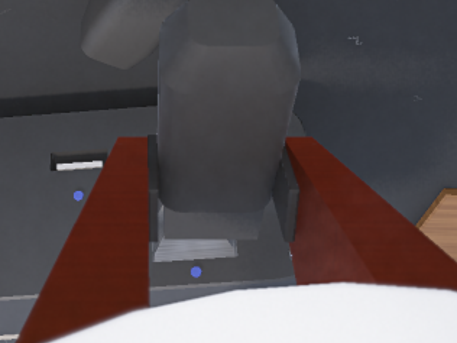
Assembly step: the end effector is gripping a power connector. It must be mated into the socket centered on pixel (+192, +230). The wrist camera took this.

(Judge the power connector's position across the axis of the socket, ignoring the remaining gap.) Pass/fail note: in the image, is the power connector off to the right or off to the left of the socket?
Off to the right
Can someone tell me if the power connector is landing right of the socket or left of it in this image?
It's landing right of it.
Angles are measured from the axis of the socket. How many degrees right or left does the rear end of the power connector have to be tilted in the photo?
4° left.
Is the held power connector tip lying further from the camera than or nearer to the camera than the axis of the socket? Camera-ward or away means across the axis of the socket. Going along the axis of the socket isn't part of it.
Nearer
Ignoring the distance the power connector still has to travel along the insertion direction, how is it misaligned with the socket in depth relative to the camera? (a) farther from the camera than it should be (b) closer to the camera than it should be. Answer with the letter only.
b
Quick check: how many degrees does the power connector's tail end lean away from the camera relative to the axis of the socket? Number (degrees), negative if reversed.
1
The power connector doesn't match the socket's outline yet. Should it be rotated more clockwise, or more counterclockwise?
It should be rotated more counterclockwise.
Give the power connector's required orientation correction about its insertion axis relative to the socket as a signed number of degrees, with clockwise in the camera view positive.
-2°
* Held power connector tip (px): [208, 210]
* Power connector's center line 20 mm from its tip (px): [217, 143]
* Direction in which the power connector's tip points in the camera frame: [0.00, 0.58, 0.82]
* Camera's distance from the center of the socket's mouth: 16.1 cm
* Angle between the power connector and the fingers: 63 deg
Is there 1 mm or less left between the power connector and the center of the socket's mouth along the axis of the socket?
No
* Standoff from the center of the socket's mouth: 18 mm
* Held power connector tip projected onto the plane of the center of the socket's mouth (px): [209, 257]
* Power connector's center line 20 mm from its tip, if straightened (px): [207, 144]
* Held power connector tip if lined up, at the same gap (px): [190, 181]
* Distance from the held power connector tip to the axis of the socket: 7 mm
